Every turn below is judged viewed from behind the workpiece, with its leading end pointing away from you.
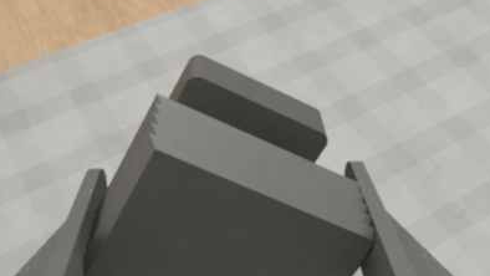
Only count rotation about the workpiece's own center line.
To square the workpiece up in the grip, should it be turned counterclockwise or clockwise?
Counterclockwise
